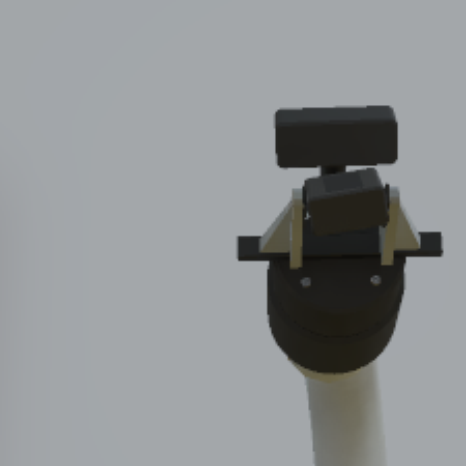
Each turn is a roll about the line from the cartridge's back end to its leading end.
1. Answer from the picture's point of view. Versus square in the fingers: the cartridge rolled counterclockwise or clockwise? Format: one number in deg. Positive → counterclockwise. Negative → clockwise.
8.5

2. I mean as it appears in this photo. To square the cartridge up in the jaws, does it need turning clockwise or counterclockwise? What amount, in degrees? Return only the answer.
clockwise, 8.5 degrees
